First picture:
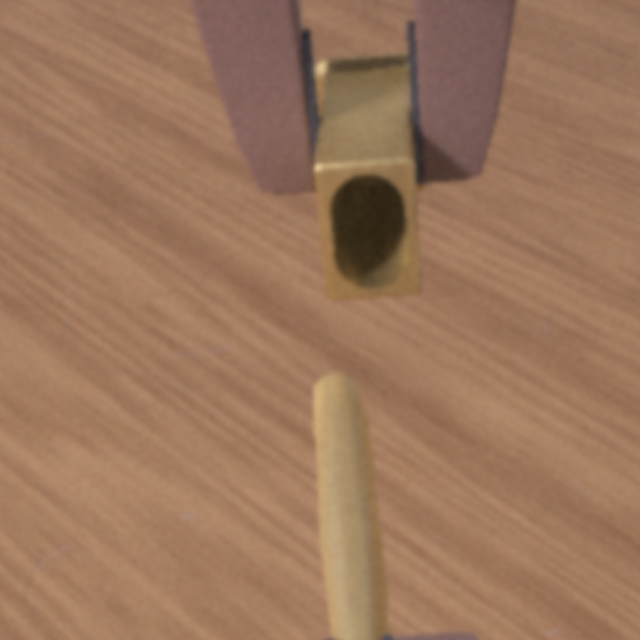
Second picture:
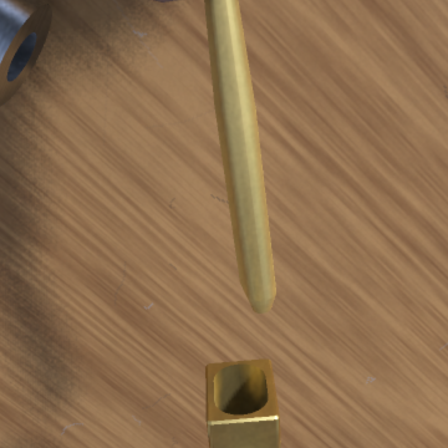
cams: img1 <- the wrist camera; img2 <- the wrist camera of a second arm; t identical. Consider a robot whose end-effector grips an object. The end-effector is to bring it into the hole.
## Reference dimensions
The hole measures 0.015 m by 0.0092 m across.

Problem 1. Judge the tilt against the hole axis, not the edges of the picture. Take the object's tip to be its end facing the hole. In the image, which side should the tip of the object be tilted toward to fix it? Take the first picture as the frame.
Right

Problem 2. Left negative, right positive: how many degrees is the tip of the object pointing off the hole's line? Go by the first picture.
-3.4°

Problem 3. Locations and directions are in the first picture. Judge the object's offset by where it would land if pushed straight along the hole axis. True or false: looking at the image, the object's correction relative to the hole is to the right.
True

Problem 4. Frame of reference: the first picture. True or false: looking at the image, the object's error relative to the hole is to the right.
False

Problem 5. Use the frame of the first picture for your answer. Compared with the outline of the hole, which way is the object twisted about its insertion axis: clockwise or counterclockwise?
It's twisted counterclockwise.

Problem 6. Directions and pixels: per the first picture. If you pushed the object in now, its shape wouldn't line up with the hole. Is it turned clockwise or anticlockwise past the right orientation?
It's turned anticlockwise past it.

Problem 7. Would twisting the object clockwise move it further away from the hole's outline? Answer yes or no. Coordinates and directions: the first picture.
No

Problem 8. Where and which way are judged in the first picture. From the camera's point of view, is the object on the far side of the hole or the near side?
The far side

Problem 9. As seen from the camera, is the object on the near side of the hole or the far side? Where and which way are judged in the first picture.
far
